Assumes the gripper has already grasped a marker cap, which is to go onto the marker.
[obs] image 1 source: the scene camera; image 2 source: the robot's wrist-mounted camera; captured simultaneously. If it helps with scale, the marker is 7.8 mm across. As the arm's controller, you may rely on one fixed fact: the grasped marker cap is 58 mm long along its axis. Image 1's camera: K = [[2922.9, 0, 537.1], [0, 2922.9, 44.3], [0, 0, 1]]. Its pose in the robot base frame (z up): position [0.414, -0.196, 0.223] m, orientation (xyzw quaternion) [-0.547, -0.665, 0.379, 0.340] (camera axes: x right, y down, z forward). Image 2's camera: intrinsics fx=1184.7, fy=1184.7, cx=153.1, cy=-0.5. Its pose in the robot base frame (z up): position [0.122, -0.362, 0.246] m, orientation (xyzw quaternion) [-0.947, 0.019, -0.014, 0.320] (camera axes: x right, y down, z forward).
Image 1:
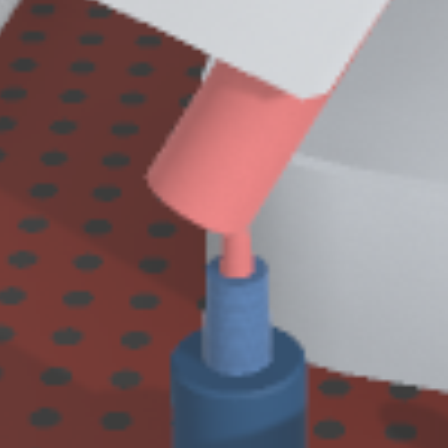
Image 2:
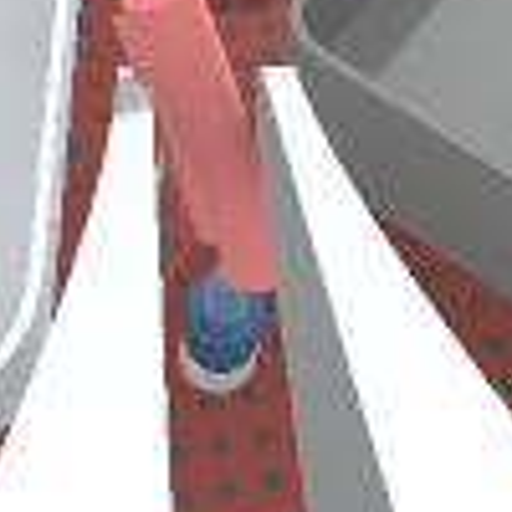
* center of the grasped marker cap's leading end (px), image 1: [194, 204]
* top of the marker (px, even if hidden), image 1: [235, 209]
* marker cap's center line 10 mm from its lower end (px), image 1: [240, 130]
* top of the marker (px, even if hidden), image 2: [231, 261]
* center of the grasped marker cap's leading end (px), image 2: [264, 269]
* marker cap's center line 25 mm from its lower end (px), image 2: [221, 156]
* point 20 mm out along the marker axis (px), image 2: [239, 210]
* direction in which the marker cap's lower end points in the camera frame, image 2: [0.32, 0.86, 0.40]
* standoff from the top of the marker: 3 mm
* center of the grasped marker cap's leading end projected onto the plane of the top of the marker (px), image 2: [262, 277]
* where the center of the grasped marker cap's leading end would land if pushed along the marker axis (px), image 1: [195, 231]

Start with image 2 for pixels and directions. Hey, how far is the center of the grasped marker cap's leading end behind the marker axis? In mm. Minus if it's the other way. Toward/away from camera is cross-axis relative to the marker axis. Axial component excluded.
-2

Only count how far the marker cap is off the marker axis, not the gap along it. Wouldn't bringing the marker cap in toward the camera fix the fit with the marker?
No

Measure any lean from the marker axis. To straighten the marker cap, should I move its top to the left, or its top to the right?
Top to the right

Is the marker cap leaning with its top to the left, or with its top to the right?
Top to the left

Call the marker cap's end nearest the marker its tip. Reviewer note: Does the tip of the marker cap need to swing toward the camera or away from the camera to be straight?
The tip needs to swing 23° away from the camera.

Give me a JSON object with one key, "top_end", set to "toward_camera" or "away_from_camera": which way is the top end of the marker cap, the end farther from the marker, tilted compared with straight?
{"top_end": "away_from_camera"}

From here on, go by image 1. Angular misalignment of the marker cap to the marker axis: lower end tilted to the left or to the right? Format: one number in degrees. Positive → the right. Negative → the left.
-31
